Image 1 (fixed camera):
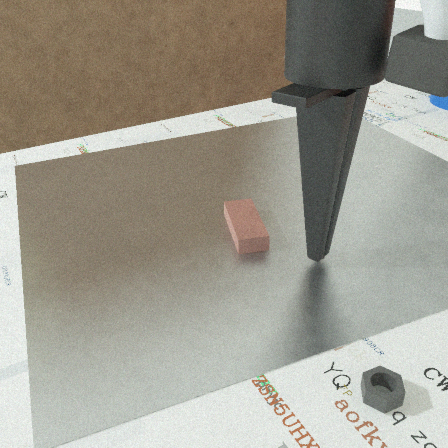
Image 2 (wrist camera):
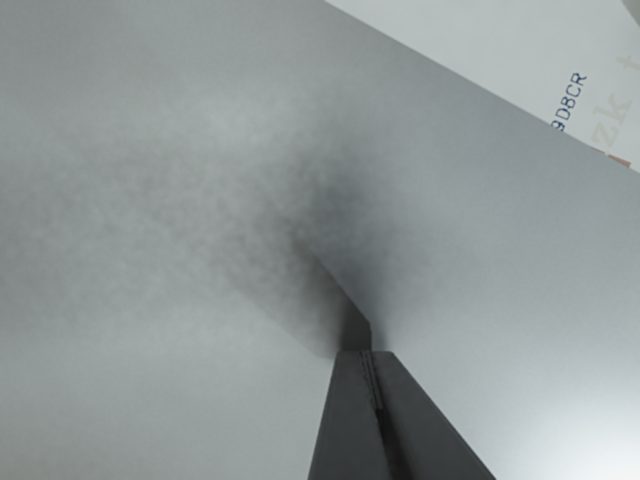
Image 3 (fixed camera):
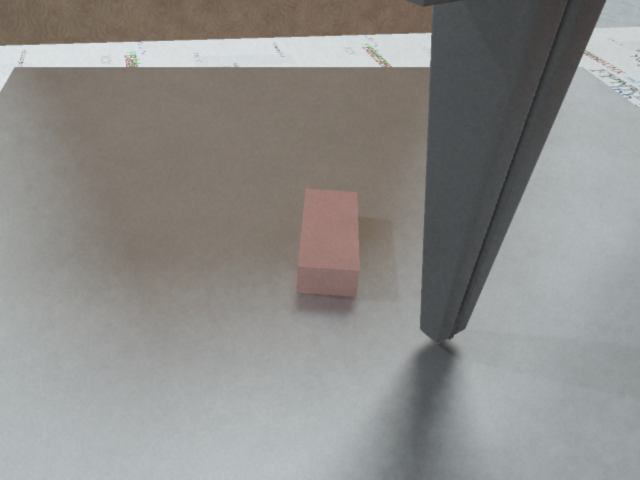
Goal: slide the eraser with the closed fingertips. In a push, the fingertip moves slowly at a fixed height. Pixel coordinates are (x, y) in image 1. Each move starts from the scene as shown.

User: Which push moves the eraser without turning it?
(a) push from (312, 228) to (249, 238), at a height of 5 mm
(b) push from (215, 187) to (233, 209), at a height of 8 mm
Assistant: (b)

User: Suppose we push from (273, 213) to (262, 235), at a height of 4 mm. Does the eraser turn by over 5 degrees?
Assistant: Yes.

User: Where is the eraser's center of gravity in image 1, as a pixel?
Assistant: (245, 224)
